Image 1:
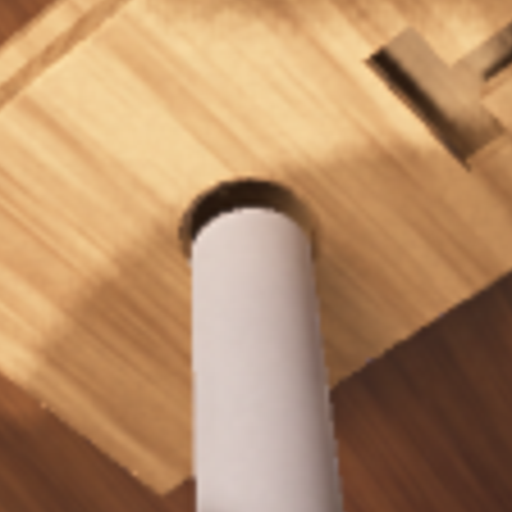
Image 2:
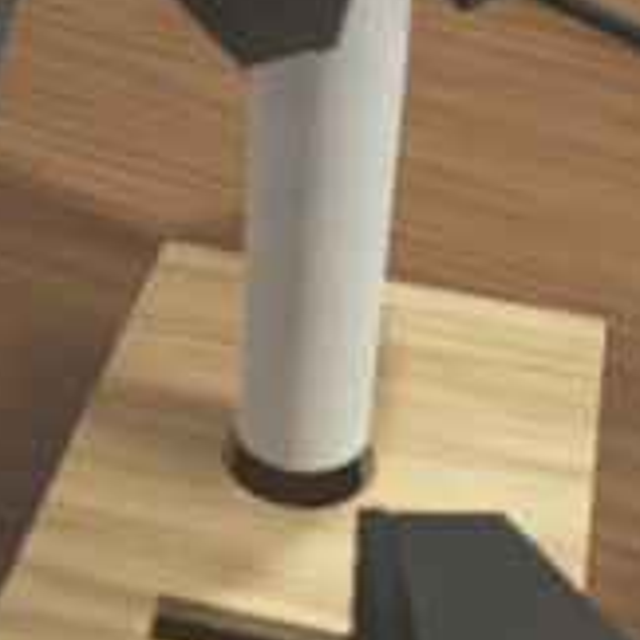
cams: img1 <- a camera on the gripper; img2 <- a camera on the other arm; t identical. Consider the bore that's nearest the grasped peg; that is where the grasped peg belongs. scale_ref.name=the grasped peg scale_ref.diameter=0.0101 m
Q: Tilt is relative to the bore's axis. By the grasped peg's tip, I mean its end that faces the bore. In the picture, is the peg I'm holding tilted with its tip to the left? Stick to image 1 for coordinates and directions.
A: Yes
